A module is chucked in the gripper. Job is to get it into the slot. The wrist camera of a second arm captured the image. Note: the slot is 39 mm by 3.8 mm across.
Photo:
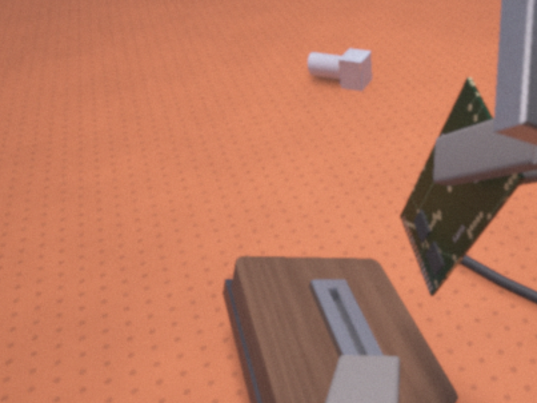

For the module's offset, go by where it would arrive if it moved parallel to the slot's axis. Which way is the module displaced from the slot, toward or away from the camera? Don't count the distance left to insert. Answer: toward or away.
away

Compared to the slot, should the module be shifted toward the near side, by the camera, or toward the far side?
Toward the near side, 7.7 mm.

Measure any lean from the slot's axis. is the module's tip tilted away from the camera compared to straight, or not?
yes

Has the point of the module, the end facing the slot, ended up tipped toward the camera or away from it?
Away from it

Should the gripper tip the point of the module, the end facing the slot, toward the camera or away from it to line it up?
Toward the camera

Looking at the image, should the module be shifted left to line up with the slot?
Yes

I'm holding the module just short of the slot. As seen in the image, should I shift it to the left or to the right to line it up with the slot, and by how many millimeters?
To the left, 14.5 mm
